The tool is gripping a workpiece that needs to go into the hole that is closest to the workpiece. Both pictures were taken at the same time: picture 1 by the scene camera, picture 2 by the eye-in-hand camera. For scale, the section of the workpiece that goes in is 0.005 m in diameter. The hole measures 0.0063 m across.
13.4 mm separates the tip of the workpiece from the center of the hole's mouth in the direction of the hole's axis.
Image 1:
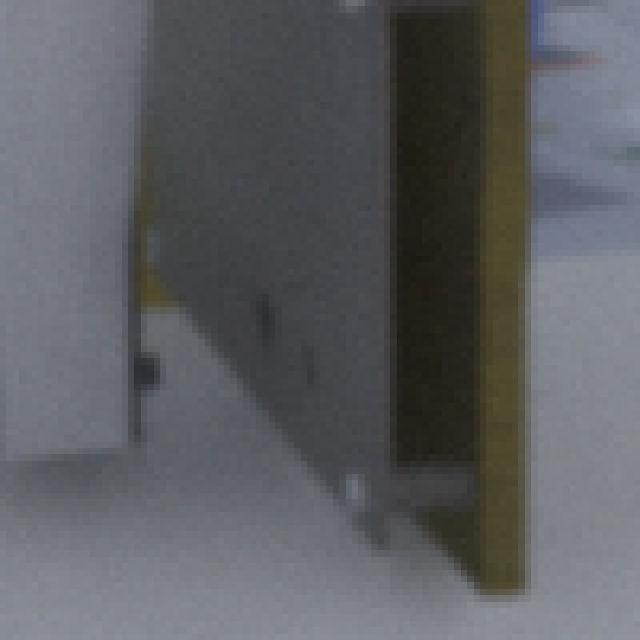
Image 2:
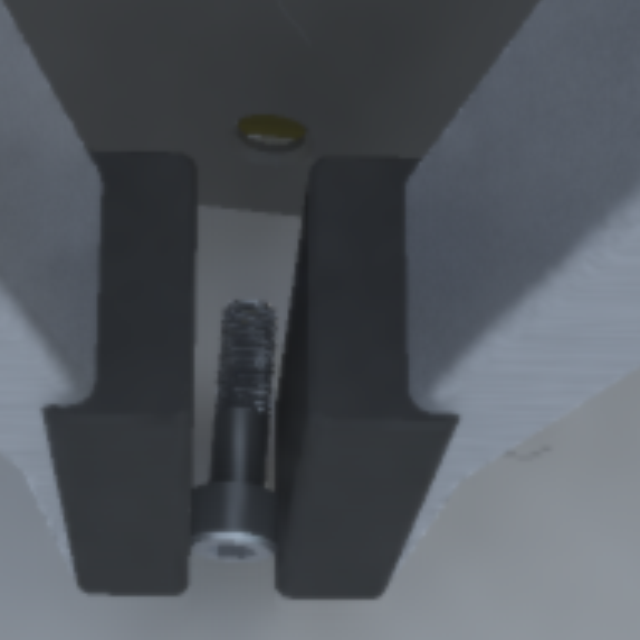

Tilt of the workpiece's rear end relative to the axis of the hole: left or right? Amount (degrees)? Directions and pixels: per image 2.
Right, 2.0°

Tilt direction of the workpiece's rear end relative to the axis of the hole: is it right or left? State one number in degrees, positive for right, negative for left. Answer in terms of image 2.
2.0

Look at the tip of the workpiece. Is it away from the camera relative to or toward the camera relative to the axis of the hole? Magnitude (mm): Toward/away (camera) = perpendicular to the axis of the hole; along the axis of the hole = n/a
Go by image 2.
Away, 5.3 mm

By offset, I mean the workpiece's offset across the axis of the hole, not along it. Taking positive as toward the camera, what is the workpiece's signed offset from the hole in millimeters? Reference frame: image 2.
-5.3 mm

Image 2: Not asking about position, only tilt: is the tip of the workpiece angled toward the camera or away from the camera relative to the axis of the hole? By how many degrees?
Toward, 1.7°

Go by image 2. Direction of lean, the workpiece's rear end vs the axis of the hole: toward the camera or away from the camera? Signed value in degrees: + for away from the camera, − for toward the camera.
1.7
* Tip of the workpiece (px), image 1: (157, 371)
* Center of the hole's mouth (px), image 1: (265, 320)
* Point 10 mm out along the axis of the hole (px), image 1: (183, 326)
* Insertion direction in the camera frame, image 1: [0.97, -0.09, 0.21]
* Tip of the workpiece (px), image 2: (250, 310)
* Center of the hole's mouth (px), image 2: (270, 140)
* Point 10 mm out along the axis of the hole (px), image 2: (258, 245)
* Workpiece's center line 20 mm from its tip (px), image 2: (233, 530)
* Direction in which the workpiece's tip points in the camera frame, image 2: [0.08, -0.97, 0.21]
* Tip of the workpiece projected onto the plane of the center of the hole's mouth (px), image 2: (266, 173)
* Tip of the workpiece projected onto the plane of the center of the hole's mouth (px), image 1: (265, 363)
